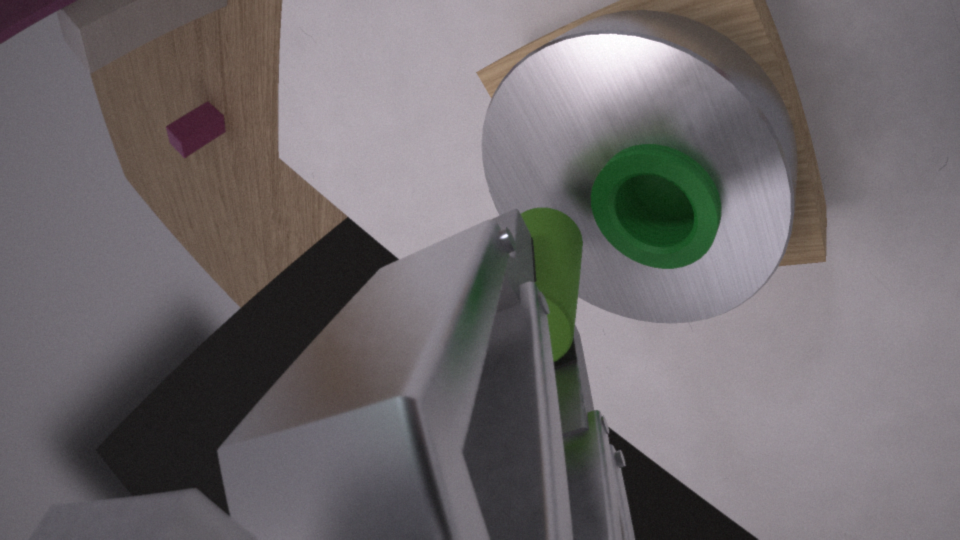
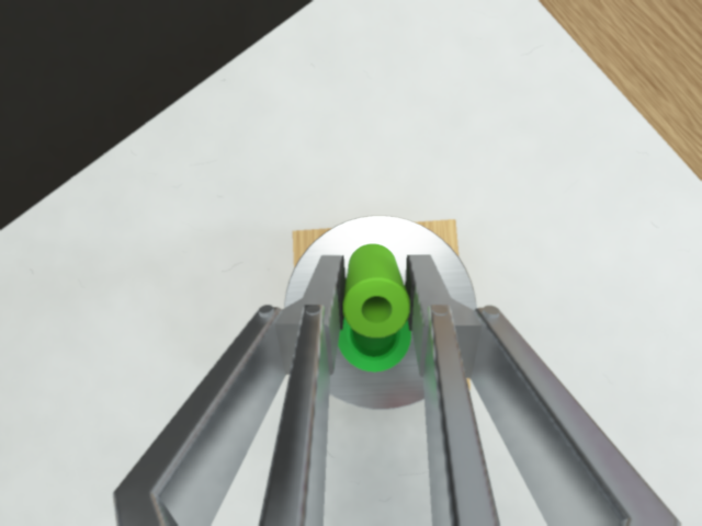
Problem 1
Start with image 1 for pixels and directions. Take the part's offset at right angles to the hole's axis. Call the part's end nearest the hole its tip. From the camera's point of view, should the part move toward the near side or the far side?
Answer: Toward the near side.
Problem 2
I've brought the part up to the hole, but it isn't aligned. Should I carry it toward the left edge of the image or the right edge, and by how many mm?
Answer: The right edge, 23.7 mm
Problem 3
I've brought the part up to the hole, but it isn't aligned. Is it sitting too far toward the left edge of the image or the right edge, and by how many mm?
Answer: The left edge, 23.7 mm
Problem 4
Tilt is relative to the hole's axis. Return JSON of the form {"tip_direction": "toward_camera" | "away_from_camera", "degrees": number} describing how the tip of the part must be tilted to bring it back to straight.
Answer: {"tip_direction": "toward_camera", "degrees": 20}
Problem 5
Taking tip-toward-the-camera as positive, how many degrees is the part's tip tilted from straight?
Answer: -20 degrees
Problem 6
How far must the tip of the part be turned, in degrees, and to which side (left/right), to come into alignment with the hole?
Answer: 14 degrees, right
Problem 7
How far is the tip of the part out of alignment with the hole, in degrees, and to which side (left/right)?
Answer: 14 degrees, left
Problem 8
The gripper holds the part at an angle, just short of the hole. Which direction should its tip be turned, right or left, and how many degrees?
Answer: Right, 14 degrees
